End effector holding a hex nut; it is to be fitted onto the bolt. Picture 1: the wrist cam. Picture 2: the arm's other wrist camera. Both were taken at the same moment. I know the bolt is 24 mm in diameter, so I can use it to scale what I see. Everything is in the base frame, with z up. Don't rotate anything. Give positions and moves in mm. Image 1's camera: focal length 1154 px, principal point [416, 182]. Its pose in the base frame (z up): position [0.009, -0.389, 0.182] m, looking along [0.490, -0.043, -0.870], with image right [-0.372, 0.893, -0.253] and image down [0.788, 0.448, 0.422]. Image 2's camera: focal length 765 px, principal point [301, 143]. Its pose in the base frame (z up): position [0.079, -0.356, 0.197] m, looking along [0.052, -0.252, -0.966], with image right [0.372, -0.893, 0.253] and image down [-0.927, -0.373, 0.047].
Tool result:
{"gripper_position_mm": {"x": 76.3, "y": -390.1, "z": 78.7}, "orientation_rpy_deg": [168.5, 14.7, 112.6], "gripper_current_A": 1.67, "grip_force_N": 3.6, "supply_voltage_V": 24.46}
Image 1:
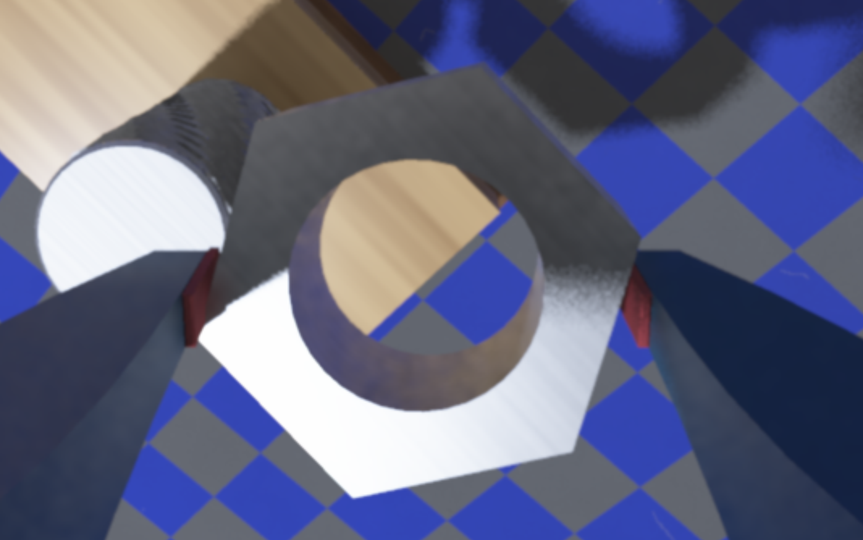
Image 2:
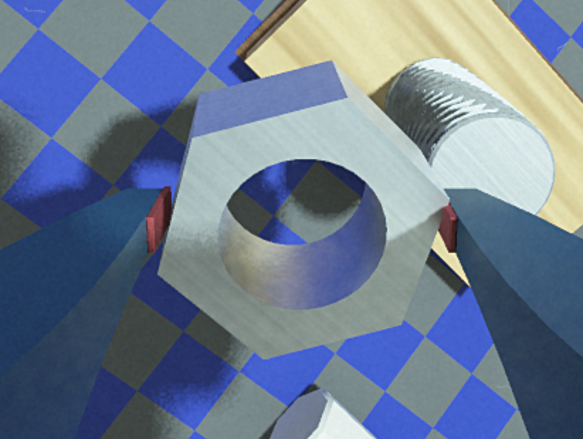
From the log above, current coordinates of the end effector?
{"x": 76.3, "y": -390.1, "z": 78.7}

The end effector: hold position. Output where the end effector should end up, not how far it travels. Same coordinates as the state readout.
{"x": 76.3, "y": -390.1, "z": 78.7}

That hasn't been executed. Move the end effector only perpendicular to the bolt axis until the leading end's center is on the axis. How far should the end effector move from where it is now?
{"x": 12.8, "y": -31.3, "z": 8.0}
